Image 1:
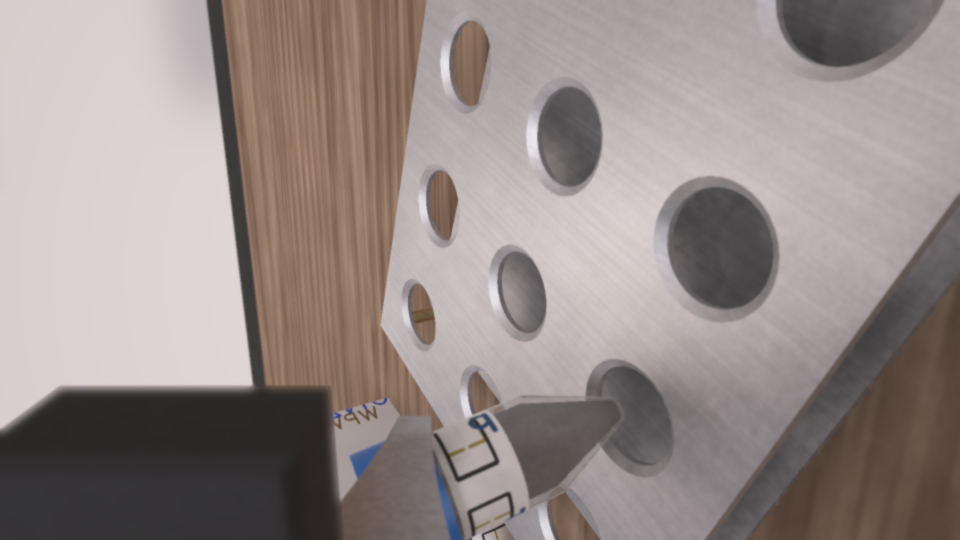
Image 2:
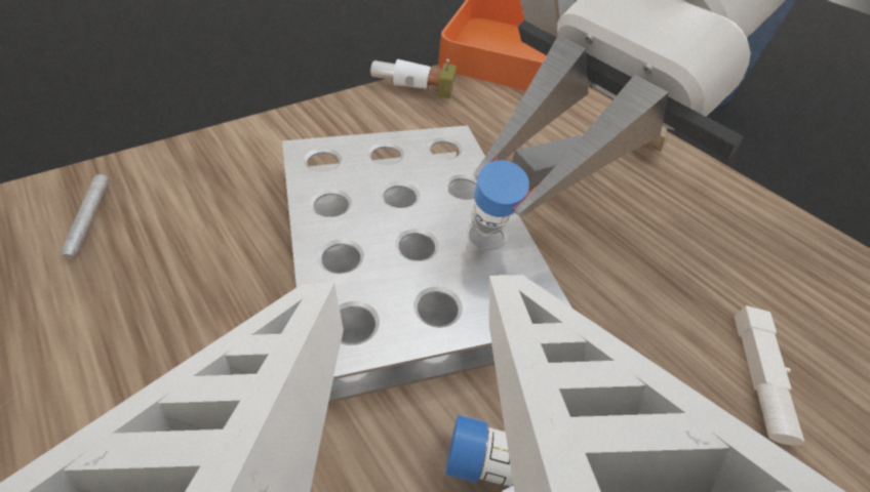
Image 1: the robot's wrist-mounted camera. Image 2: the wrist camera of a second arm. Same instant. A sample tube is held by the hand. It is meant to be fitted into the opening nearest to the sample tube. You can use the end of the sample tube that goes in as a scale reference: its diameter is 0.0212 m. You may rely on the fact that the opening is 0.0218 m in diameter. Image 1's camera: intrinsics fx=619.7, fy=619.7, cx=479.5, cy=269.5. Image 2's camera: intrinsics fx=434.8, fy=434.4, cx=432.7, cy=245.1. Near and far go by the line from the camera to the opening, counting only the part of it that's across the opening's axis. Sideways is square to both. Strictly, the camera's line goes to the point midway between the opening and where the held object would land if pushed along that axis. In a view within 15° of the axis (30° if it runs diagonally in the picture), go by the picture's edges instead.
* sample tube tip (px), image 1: (617, 408)
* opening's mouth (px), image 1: (626, 417)
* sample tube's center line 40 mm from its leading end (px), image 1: (447, 485)
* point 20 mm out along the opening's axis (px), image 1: (553, 446)
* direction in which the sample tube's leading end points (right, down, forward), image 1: [0.91, -0.32, 0.28]
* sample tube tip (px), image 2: (483, 232)
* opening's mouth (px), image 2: (486, 233)
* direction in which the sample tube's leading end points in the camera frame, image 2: [-0.08, 0.42, 0.90]
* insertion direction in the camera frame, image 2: [-0.09, 0.66, 0.74]
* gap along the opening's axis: 0.9 mm
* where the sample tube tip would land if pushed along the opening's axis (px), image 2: (483, 233)
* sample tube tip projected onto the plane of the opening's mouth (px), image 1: (620, 407)
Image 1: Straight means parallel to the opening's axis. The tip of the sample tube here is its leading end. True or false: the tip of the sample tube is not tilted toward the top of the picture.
False
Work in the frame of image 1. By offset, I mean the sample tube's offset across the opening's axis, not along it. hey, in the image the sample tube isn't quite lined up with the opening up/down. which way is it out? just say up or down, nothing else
up
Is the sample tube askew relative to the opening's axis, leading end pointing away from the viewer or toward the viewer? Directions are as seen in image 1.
toward
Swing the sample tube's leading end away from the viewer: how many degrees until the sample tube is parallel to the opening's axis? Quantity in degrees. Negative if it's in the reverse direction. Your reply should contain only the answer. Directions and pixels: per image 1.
+16
